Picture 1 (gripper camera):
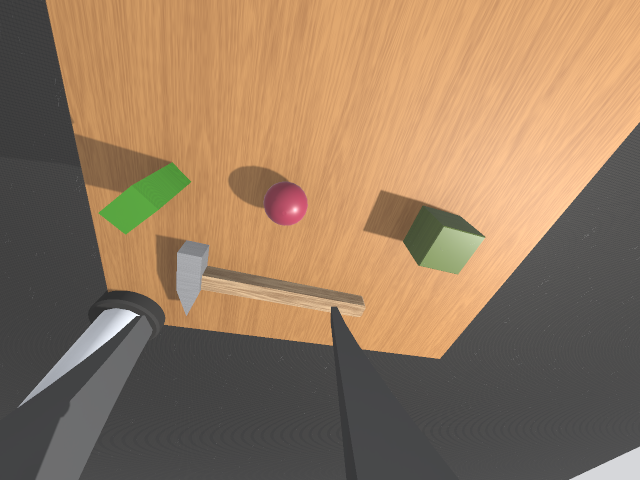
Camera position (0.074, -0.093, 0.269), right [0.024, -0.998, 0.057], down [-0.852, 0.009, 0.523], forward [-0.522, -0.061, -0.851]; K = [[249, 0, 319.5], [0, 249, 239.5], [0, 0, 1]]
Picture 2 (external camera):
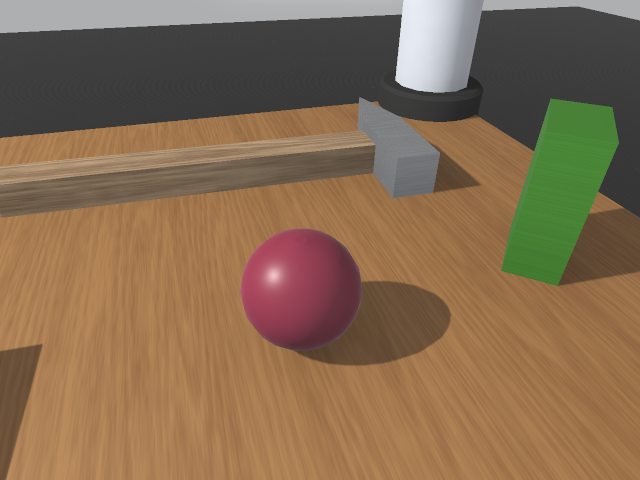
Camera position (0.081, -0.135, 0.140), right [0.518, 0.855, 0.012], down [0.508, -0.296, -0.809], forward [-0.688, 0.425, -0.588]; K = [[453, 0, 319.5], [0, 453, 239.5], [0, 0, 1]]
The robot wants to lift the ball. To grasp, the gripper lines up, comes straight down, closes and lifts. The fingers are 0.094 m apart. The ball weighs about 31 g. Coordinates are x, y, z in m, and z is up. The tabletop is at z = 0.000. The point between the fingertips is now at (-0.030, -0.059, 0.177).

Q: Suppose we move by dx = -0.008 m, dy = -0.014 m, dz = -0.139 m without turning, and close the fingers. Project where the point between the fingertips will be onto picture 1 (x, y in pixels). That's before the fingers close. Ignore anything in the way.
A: (285, 215)

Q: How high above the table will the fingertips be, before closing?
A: 0.038 m

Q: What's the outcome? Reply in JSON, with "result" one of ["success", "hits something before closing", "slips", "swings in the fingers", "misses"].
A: {"result": "slips"}
